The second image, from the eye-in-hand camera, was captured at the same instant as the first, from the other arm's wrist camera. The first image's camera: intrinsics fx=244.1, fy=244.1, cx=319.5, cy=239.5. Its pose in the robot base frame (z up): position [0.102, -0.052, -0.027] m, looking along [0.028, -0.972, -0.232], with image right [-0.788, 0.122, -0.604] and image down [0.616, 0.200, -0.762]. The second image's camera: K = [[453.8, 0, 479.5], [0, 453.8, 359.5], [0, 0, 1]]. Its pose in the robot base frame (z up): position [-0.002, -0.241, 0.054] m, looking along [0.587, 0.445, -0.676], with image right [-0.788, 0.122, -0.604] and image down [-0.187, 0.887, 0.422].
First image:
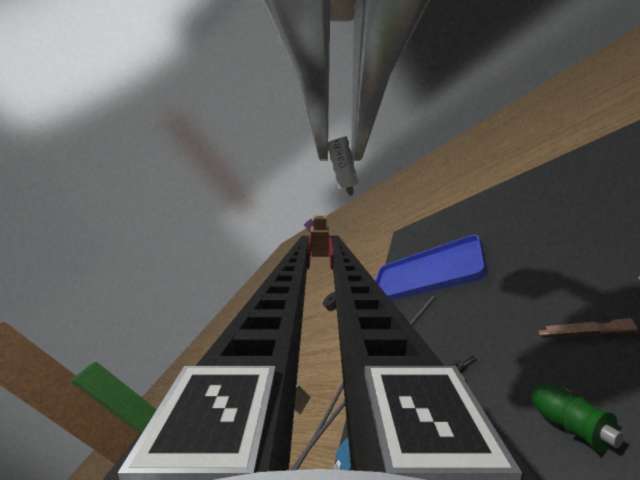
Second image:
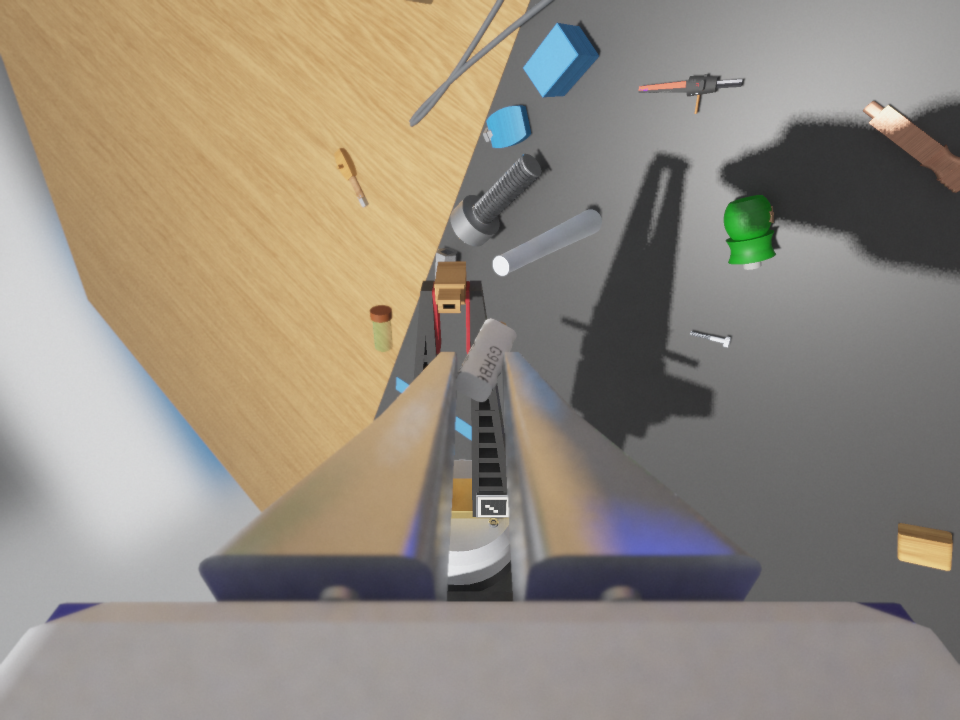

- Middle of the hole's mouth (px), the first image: (319, 217)
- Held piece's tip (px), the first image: (351, 195)
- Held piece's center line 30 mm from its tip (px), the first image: (336, 140)
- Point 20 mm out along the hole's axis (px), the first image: (319, 181)
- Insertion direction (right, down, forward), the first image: [0.00, 0.91, 0.42]
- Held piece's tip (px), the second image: (503, 322)
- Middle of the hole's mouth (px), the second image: (449, 306)
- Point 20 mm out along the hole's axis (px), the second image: (445, 343)
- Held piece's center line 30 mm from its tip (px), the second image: (473, 386)
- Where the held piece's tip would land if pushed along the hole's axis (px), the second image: (501, 301)
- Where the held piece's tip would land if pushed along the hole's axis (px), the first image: (350, 215)

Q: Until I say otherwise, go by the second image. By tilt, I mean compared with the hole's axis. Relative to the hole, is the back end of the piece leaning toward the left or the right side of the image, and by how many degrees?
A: Toward the left side, 17 degrees

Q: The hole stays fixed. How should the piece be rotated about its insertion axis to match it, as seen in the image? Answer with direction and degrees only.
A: counterclockwise 23 degrees

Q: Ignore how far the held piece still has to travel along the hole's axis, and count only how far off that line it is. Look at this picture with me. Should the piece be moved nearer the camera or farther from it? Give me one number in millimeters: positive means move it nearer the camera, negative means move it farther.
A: -2.2 mm

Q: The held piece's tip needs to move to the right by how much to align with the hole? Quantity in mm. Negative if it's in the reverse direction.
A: -17.5

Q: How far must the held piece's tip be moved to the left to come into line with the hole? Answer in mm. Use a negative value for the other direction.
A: 17.5

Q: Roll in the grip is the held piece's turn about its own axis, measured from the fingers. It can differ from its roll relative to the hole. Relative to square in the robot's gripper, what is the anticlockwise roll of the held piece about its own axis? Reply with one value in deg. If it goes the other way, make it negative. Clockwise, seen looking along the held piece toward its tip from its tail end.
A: -23
